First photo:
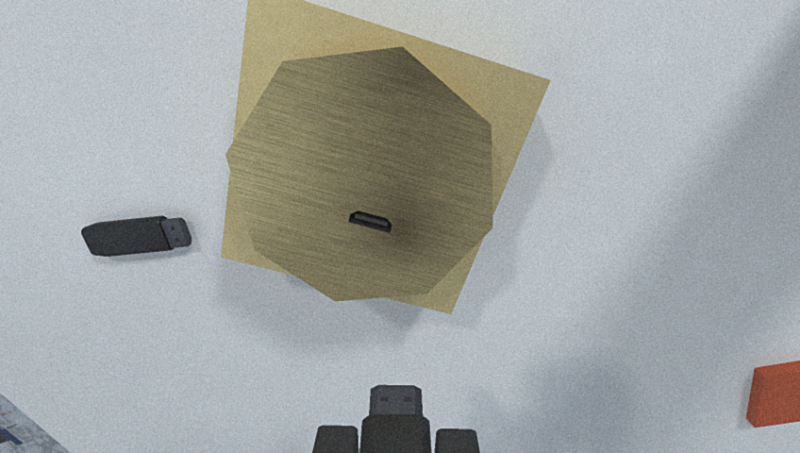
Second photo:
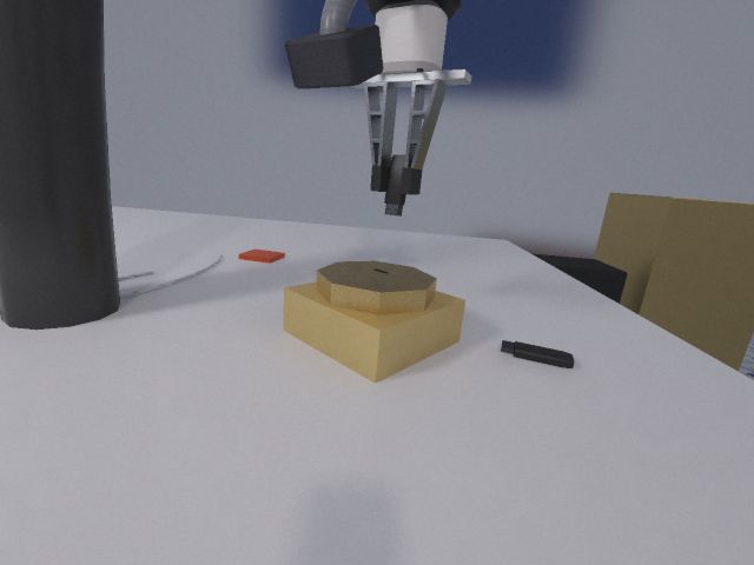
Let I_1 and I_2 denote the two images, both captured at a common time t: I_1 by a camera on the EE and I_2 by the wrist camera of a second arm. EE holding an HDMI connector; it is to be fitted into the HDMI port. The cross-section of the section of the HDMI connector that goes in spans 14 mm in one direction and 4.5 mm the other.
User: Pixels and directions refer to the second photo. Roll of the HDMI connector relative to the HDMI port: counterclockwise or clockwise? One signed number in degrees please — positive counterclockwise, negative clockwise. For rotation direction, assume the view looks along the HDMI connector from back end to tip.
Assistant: 15
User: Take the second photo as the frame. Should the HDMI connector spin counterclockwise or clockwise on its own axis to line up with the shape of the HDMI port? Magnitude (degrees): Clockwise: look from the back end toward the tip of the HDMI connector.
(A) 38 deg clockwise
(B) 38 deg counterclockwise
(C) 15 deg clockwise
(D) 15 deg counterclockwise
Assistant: C
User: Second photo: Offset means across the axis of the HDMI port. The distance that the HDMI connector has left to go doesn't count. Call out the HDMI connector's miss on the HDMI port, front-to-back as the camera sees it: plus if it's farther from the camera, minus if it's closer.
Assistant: +34 mm
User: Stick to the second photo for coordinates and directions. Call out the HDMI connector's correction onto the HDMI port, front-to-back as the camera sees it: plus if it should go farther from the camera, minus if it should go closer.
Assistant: -34 mm
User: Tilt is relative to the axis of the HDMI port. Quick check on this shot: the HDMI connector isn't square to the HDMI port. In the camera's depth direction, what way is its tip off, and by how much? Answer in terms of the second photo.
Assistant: Toward the camera, 10°
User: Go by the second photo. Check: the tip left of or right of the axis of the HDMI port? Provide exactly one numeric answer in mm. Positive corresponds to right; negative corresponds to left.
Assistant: 5
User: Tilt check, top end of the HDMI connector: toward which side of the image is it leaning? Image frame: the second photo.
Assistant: Right
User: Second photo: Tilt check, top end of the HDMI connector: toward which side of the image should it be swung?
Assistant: Left
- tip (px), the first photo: (396, 389)
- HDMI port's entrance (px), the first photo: (370, 221)
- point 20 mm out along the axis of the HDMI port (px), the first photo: (365, 249)
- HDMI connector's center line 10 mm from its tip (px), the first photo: (395, 425)
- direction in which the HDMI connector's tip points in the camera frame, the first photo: [0.00, -0.58, 0.81]
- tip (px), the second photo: (392, 215)
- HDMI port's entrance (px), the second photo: (380, 271)
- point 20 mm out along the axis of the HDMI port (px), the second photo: (383, 245)
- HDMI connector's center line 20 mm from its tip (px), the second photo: (396, 190)
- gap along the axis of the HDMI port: 40 mm
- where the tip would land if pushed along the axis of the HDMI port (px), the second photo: (388, 262)
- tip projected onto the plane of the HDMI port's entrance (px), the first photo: (398, 303)
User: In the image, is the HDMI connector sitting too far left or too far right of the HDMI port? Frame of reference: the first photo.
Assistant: Right
